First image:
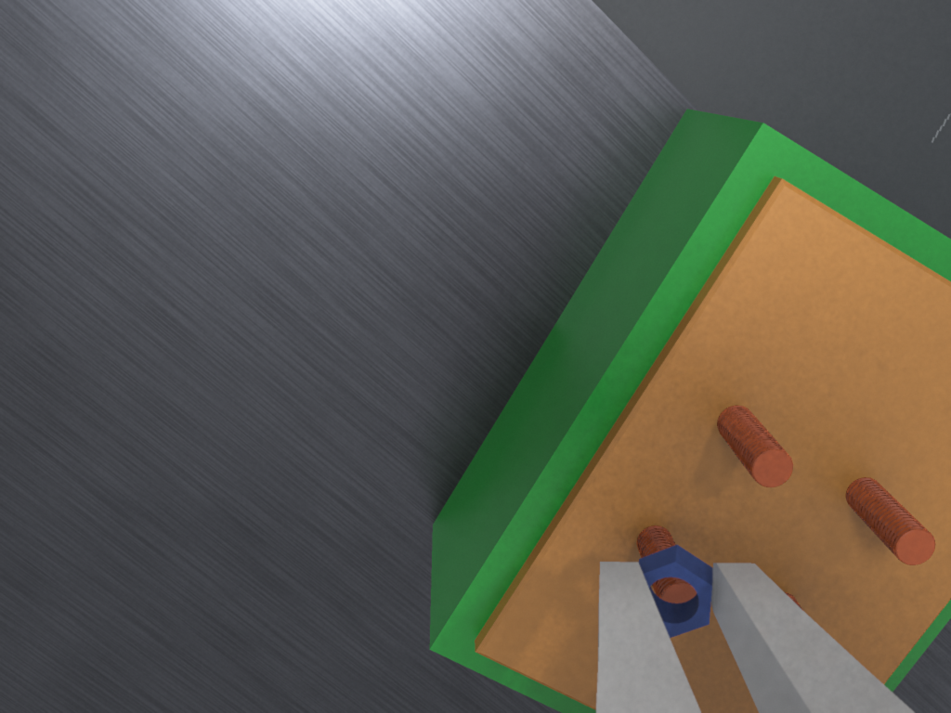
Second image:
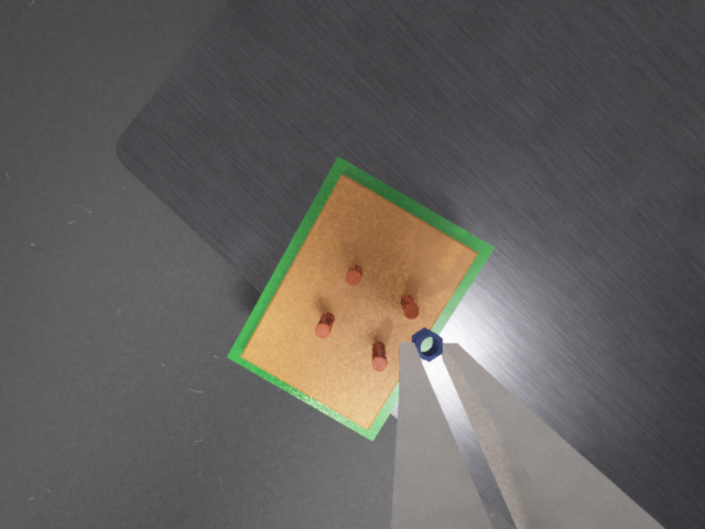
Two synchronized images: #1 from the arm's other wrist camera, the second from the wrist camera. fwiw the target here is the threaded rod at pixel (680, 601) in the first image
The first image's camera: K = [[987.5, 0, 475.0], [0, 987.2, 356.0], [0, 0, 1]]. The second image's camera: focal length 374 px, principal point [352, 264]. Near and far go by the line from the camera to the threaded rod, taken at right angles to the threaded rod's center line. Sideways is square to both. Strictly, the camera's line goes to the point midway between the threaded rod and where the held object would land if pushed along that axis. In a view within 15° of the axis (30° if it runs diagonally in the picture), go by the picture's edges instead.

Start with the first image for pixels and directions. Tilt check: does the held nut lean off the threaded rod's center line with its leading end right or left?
right
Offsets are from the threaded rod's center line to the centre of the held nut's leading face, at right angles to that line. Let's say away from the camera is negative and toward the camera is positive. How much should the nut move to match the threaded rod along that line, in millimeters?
-9.2 mm
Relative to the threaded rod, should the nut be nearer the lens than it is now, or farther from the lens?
Farther
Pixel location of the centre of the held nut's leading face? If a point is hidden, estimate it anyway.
[674, 580]
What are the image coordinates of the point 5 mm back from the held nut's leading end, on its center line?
[672, 600]
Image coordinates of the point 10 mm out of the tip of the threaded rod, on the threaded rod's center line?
[697, 639]
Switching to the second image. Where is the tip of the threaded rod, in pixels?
[411, 311]
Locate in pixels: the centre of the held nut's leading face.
[423, 342]
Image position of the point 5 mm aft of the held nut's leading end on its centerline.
[429, 346]
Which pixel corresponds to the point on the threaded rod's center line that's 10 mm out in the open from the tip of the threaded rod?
[414, 318]
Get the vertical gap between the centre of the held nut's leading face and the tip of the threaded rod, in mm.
9.3 mm
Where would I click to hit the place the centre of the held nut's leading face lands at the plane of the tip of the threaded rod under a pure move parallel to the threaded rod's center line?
[420, 334]
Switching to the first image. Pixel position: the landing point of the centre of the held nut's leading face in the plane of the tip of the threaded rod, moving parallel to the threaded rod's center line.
[659, 548]
